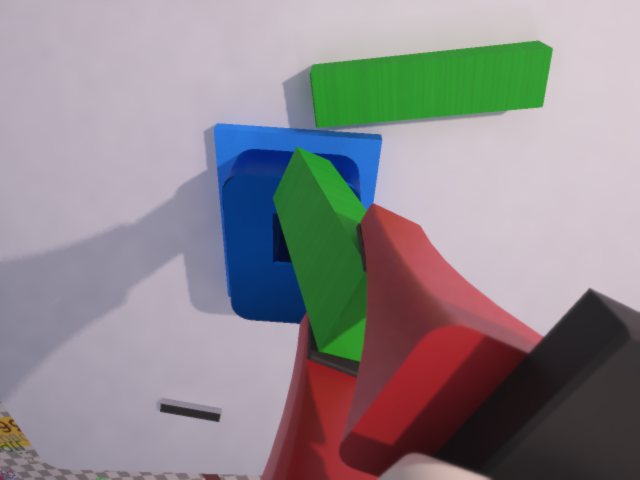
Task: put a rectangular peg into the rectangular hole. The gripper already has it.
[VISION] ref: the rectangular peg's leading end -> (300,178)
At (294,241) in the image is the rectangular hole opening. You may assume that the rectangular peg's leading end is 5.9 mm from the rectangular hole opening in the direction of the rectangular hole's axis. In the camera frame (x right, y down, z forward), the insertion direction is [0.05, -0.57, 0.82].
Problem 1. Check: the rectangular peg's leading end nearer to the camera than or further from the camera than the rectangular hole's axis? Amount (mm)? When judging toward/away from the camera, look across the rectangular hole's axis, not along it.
Nearer, 36.1 mm

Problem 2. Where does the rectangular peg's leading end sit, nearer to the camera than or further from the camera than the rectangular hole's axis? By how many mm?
Nearer, 36.1 mm

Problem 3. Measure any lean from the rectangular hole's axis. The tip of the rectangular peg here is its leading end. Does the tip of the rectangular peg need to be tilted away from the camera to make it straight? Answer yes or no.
no

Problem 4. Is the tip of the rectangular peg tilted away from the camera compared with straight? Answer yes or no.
yes

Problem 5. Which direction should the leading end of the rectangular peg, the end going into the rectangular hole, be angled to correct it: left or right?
right

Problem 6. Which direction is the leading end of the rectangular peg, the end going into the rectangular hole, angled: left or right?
left

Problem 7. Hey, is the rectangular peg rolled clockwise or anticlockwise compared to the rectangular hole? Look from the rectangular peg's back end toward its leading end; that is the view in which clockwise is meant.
Clockwise

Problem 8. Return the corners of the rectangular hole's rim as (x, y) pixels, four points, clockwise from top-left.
(274,215), (315,218), (312,265), (275,262)

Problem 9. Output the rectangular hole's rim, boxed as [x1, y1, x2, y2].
[274, 215, 315, 265]

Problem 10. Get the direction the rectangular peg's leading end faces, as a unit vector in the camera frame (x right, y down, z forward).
[-0.20, -0.46, 0.87]

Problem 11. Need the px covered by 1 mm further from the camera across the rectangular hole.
1.7

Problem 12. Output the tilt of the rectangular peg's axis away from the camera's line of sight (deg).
21°

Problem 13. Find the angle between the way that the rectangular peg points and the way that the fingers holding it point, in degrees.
12°

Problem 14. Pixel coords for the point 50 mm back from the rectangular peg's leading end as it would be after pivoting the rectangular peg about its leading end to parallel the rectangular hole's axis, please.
(288,246)

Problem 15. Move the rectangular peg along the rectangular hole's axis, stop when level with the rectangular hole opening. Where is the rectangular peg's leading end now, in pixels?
(301,172)
